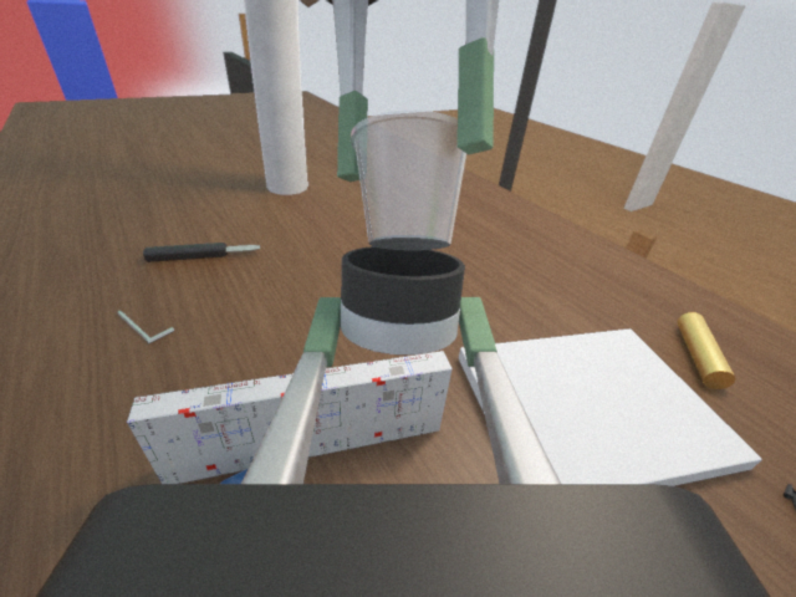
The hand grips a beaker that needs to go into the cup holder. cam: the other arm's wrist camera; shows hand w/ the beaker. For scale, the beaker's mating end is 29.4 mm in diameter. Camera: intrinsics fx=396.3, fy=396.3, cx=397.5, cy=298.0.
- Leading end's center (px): (409, 244)
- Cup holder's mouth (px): (403, 259)
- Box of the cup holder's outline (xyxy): [347, 246, 459, 276]
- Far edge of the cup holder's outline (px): (404, 247)
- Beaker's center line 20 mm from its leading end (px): (410, 189)
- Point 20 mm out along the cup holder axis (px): (407, 205)
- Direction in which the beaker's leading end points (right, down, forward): [-0.02, 1.00, -0.02]
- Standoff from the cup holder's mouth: 6.8 mm
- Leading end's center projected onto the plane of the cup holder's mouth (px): (408, 262)
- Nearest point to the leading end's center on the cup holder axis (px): (404, 241)

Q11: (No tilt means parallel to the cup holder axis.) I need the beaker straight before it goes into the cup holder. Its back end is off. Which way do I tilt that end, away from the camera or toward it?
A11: Toward the camera.

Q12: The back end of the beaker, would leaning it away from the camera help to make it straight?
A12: No

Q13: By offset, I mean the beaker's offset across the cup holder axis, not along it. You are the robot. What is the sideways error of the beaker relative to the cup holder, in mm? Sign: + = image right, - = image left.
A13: +1.8 mm

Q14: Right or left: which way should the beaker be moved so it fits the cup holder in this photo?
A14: left

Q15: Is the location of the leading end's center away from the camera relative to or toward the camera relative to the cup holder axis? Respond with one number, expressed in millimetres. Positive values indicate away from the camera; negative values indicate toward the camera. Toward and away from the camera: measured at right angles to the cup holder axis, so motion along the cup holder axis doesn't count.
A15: -4.1

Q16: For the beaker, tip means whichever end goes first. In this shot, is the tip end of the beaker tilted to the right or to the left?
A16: It's tilted to the right.

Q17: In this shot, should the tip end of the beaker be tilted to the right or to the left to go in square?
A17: It should be tilted to the left.
